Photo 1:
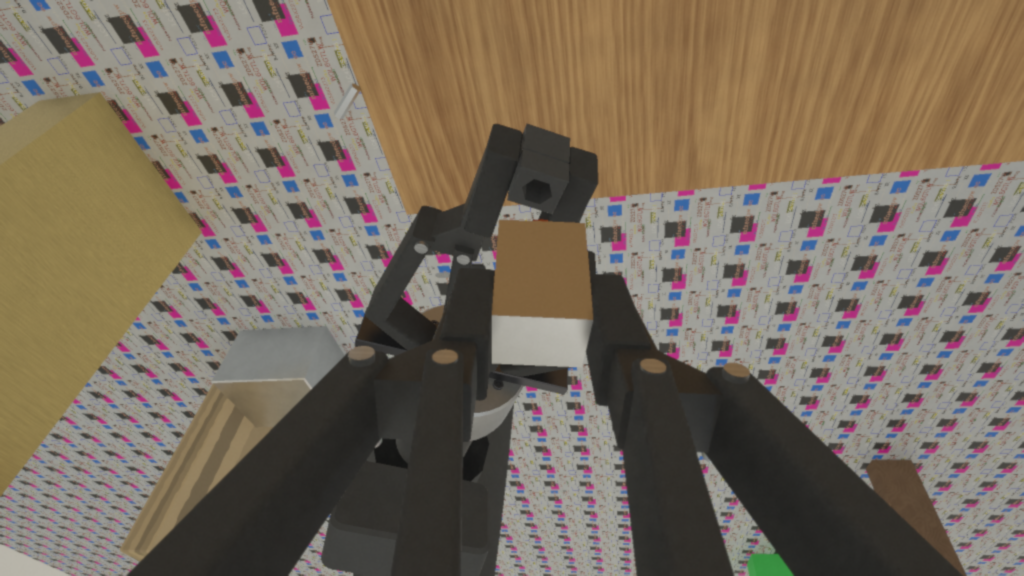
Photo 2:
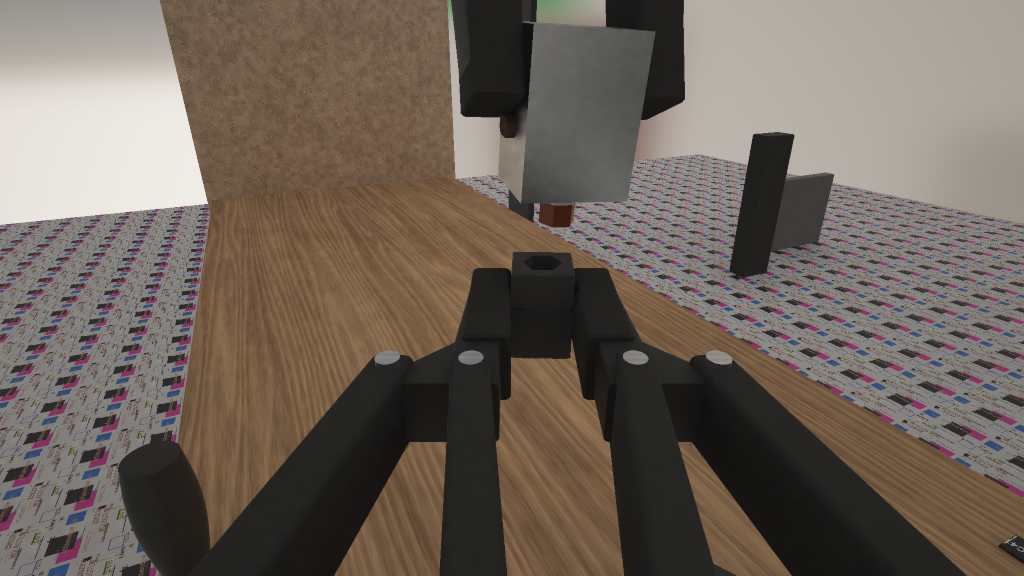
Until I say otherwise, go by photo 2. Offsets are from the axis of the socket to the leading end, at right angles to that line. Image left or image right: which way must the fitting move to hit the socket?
Image left
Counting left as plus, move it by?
2.8 mm
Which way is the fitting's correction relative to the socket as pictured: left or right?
Left
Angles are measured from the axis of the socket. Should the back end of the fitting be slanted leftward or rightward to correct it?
It should be slanted leftward.
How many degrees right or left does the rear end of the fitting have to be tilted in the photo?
4° left.
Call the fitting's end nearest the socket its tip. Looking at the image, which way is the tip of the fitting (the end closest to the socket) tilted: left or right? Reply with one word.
left
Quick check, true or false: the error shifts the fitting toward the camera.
True
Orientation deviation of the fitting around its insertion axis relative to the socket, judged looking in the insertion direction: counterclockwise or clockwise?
counterclockwise
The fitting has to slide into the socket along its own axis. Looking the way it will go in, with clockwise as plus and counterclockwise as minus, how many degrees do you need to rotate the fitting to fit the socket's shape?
+16°
